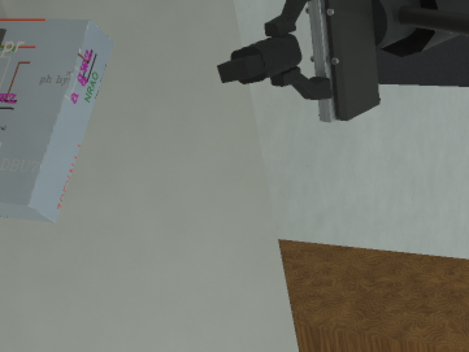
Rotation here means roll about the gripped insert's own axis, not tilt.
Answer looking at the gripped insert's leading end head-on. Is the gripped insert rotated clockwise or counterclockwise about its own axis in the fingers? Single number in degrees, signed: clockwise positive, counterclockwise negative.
-13

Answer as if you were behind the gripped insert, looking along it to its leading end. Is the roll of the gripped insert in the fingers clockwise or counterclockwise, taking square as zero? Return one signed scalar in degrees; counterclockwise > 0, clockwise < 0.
-13

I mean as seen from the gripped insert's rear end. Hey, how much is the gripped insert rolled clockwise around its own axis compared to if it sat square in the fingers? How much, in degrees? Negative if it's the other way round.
13
